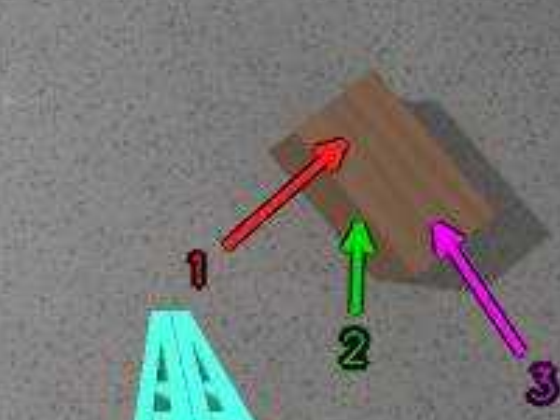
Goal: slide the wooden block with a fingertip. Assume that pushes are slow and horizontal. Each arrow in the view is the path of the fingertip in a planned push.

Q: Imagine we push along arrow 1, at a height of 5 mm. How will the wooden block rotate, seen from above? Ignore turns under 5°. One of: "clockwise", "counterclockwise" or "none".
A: clockwise
